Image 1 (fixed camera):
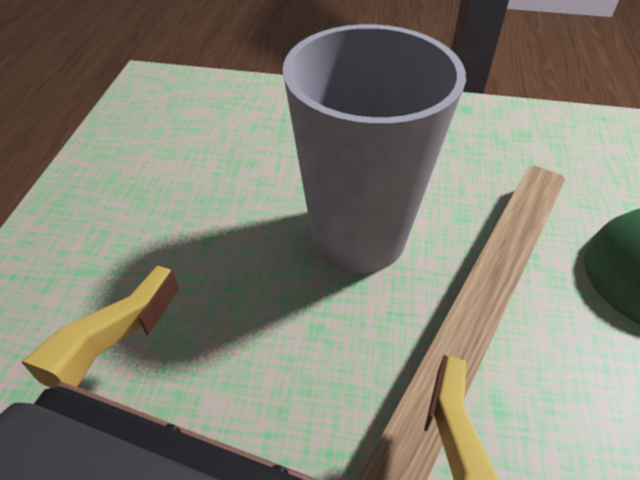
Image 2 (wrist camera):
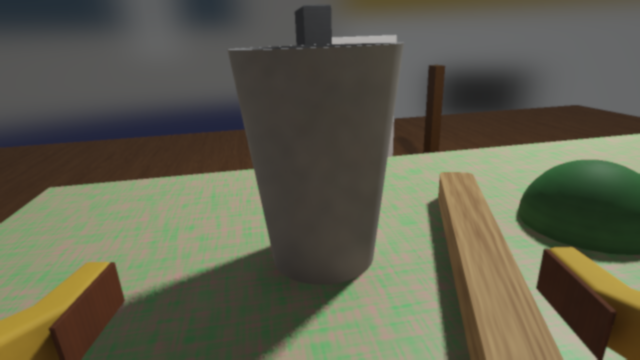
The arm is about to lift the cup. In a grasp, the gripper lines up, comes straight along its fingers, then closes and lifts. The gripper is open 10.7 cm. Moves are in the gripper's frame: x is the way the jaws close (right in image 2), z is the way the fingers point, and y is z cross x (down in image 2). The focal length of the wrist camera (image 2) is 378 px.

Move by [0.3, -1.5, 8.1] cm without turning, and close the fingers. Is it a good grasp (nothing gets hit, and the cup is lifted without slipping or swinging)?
Yes

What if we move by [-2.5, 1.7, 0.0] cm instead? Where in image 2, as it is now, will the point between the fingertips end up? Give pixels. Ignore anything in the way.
[236, 330]

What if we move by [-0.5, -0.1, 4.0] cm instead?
[311, 207]

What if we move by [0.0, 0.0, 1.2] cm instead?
[327, 249]

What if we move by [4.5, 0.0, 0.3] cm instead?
[501, 263]
